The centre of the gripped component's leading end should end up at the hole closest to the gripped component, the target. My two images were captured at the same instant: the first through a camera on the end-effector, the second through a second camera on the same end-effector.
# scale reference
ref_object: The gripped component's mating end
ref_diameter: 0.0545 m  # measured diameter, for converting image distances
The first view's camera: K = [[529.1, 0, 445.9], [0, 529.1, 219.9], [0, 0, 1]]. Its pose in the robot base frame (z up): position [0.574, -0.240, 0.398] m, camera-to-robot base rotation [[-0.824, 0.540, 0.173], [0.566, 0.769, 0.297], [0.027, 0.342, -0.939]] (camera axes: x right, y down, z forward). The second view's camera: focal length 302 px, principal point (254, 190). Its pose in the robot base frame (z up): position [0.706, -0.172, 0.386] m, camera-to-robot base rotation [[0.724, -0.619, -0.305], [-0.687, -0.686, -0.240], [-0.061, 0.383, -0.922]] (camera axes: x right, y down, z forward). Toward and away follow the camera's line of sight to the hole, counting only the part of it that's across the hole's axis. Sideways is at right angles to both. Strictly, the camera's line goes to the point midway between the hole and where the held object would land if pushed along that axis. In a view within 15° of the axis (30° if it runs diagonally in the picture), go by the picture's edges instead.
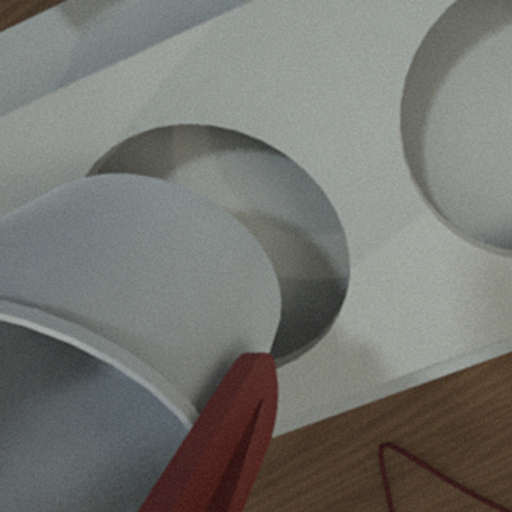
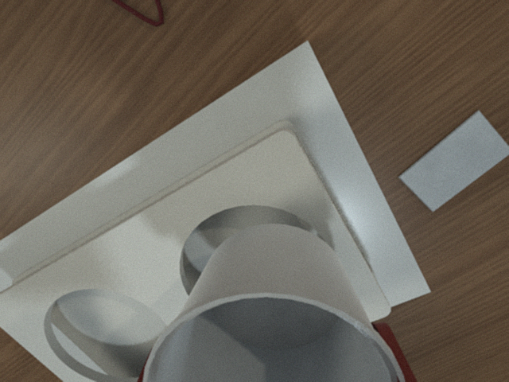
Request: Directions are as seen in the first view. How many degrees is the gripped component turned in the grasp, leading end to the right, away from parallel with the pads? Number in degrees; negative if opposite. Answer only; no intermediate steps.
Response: -2

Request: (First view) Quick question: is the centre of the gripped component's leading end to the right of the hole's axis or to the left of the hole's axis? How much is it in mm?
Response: 4.5 mm left

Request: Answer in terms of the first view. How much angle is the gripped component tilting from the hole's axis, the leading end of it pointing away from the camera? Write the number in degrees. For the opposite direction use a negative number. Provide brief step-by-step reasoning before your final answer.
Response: If it were straight, the gripped component would be seen about 38° from end-on
It's seen about 43° from end-on
Its tail end leans 43 - 38 = 5° further from the camera, so its leading end points nearer to the camera
Answer: -5

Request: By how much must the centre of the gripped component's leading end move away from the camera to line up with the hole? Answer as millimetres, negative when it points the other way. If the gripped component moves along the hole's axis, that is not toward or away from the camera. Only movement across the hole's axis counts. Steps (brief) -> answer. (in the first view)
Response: The first view: leading end at (151, 292), hole at (212, 261)
The second view: leading end at (274, 291), hole at (255, 274)
Let g be the gap along the axis, d the offset away from the first view's camera, and s the offset to the right in the first view
s ≈ -4.5 mm
In the first view it looks 12.5 mm out along the axis: 0.54 g + 0.84 d + 0.03 s = 12.5
In the second view it looks 5.2 mm out along the axis: 0.62 g - 0.65 d - 0.44 s = 5.2
Solving: g = 12.5 mm, d = 7.0 mm
Answer: -7.0

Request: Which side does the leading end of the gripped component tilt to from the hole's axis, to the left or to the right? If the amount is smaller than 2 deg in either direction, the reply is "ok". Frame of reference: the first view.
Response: left

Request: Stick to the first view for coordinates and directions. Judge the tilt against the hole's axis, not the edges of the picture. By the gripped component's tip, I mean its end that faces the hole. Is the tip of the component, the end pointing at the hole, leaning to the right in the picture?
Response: No
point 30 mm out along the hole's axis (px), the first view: (147, 329)
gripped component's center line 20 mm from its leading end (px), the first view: (99, 355)
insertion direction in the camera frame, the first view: [-0.03, -0.34, 0.94]
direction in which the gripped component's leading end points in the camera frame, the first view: [-0.03, -0.45, 0.89]
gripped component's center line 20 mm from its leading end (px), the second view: (273, 328)
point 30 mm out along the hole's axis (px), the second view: (250, 333)
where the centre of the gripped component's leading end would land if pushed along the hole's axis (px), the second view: (274, 270)
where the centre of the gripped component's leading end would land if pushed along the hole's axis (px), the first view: (177, 267)

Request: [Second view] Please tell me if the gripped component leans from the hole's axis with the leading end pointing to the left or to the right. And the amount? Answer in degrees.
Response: 1 deg right
